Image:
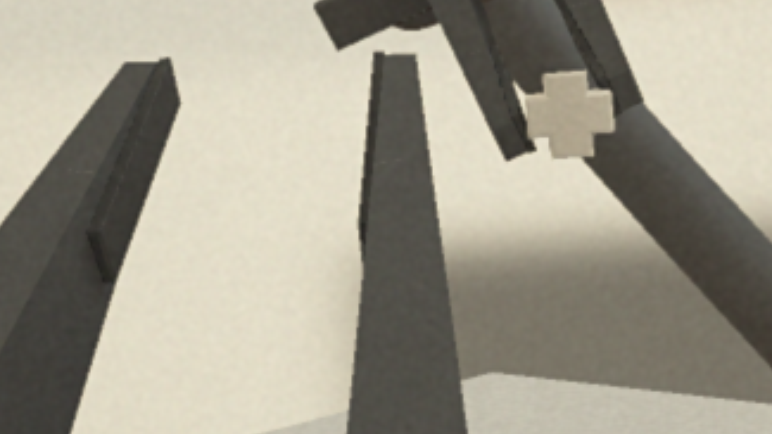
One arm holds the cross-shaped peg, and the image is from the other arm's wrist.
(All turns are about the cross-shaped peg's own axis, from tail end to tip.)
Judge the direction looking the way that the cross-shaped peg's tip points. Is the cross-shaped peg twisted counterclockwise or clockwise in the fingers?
Counterclockwise

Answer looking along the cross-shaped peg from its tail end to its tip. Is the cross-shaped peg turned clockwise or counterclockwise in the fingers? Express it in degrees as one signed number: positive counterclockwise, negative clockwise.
19

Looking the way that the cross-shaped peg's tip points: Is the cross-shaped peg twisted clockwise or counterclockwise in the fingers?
Counterclockwise

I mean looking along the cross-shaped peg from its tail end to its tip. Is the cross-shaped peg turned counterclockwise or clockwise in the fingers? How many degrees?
Counterclockwise, 19°
